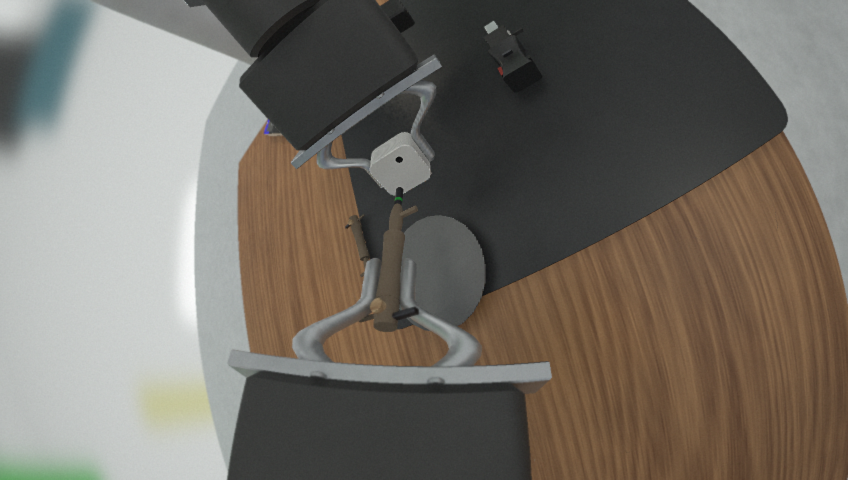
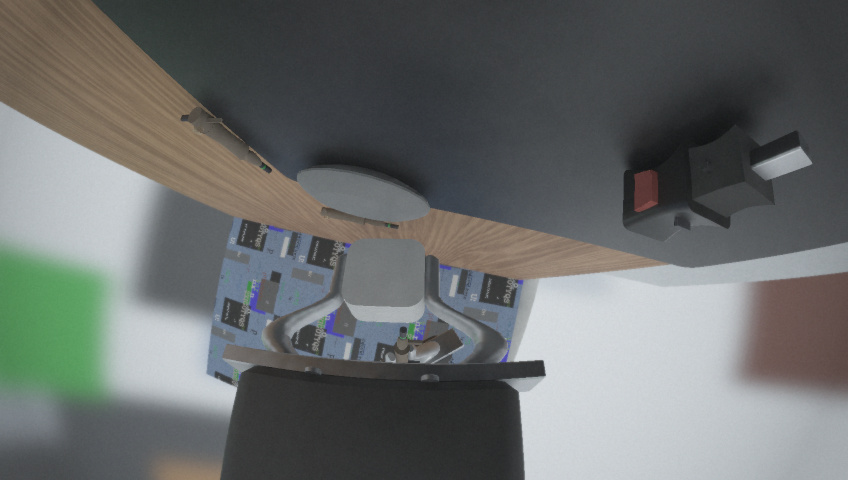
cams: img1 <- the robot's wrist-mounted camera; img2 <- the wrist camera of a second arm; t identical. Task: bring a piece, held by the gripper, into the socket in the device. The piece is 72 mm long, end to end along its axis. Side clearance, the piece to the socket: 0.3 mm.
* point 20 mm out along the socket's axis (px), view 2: x=401, y=323
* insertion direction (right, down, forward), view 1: [-0.07, -0.72, 0.70]
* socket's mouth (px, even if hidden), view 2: x=398, y=306
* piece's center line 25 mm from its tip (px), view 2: x=402, y=344
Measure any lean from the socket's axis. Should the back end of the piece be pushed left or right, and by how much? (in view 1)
Right, 5°
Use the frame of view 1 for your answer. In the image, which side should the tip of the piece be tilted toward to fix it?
Left
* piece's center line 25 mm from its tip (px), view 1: x=395, y=227
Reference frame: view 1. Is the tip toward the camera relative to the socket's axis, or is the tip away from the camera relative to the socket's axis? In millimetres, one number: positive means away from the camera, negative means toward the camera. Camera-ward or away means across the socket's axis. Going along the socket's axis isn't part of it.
0.0
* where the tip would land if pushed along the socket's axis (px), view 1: x=399, y=159
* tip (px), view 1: x=399, y=189
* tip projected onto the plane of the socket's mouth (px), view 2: x=398, y=306
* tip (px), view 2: x=403, y=329
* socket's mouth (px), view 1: x=399, y=159
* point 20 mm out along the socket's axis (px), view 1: x=399, y=180
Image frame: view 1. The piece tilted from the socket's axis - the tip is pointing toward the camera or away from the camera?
toward
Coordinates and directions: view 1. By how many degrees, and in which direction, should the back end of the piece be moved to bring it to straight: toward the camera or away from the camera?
3°, toward the camera
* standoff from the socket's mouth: 28.1 mm
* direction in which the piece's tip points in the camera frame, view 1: [0.02, -0.75, 0.67]
